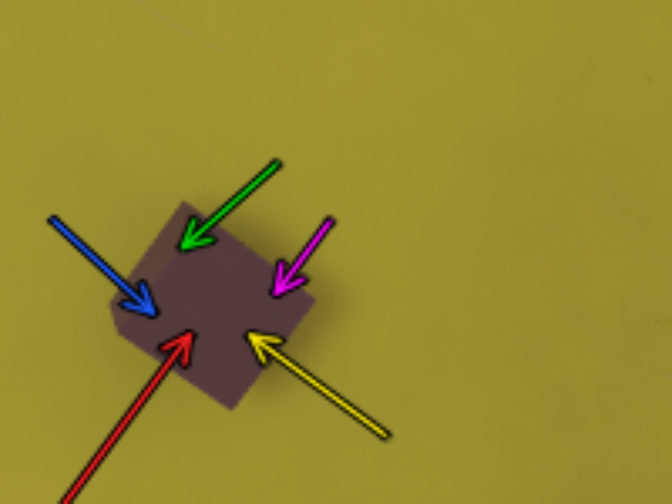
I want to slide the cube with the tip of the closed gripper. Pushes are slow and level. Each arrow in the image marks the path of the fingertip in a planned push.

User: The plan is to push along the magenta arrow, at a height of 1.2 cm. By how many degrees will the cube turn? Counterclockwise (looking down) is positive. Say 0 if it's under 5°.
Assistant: -20
